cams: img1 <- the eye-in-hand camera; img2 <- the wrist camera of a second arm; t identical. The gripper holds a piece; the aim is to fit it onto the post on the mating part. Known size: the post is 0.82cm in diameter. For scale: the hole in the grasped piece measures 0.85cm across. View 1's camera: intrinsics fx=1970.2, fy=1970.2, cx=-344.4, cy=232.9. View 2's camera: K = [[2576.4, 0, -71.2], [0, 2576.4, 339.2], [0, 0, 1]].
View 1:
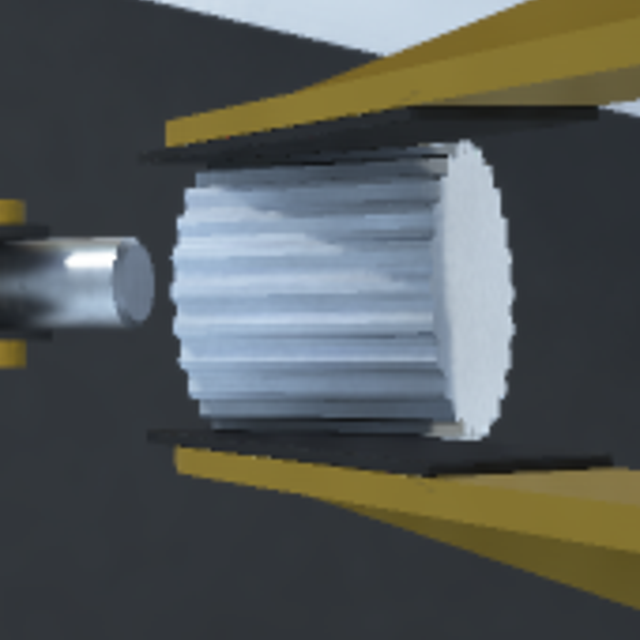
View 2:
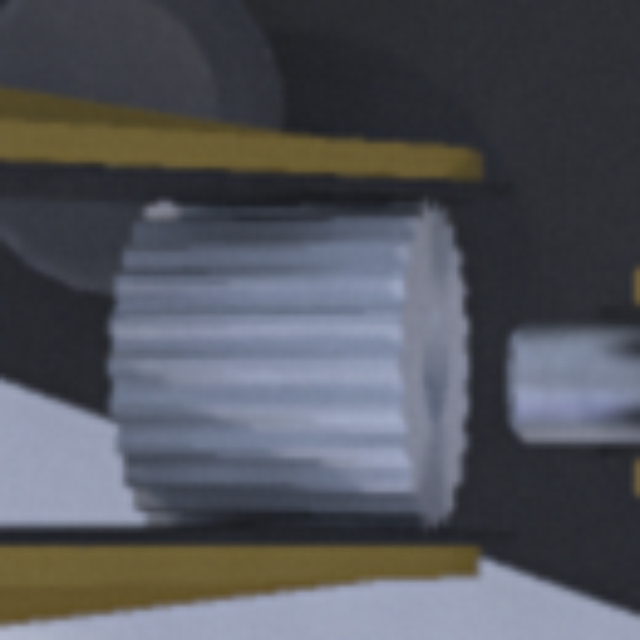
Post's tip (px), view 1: (138, 282)
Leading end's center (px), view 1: (226, 295)
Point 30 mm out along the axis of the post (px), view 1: (495, 273)
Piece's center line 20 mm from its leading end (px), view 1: (463, 290)
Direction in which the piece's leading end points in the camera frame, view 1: [-0.79, 0.04, 0.61]
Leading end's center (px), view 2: (435, 365)
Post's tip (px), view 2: (516, 382)
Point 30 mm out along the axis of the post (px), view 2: (109, 382)
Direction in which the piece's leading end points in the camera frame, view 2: [0.92, -0.01, -0.39]
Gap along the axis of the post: 6.4 mm
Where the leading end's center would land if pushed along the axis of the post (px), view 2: (525, 365)
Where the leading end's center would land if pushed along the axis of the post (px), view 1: (157, 296)
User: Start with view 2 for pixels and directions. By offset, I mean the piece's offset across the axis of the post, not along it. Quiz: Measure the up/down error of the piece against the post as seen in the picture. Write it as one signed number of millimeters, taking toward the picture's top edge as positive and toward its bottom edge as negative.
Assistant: +1.2 mm
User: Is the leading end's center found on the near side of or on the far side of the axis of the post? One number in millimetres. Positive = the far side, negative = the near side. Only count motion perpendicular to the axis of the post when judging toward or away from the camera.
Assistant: 4.0
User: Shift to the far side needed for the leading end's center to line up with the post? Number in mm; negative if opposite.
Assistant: -4.0
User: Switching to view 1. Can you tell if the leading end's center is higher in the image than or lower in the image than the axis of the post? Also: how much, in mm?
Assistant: Lower, 1.3 mm
